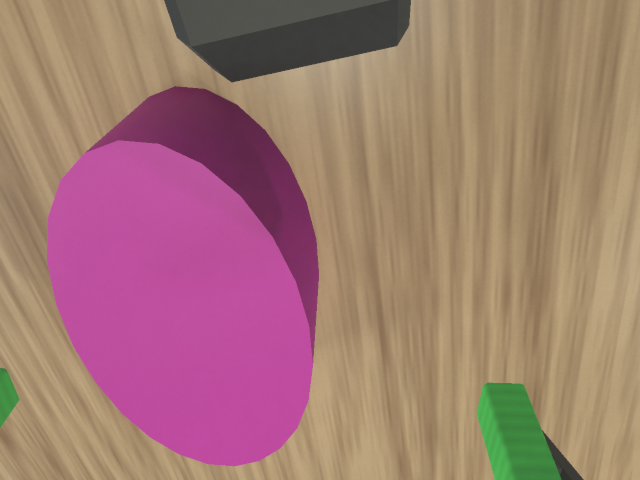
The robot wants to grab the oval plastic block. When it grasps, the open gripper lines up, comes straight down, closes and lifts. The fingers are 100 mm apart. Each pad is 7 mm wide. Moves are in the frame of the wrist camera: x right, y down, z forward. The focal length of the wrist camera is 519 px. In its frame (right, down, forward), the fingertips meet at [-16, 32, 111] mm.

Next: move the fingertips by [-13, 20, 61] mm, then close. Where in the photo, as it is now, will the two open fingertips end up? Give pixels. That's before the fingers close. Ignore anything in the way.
[83, 391] and [382, 400]

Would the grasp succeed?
No
